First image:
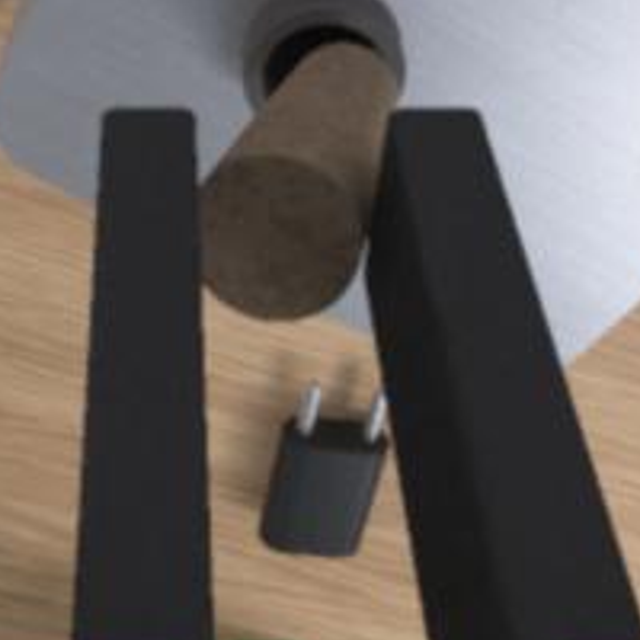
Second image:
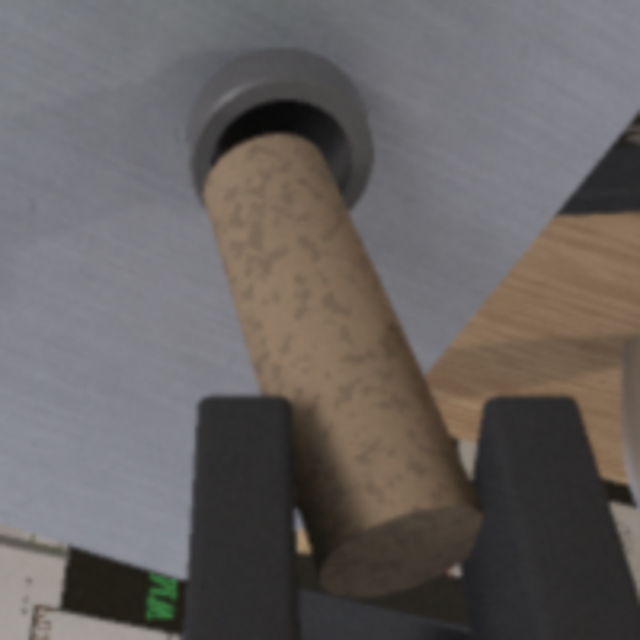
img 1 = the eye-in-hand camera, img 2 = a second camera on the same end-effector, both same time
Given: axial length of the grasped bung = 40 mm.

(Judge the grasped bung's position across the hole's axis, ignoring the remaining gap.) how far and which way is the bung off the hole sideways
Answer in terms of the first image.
1.8 mm right

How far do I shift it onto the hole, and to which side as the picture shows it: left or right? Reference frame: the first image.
1.8 mm to the left

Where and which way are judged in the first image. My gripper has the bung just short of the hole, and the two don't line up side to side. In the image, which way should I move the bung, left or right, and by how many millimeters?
Left, 1.8 mm

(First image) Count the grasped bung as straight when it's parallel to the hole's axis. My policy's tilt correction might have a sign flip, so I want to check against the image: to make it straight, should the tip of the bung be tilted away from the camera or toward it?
The tip should be tilted toward the camera.

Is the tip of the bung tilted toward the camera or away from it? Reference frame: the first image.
away

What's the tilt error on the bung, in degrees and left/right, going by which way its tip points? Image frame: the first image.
9.7° right

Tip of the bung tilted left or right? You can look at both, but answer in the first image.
Right
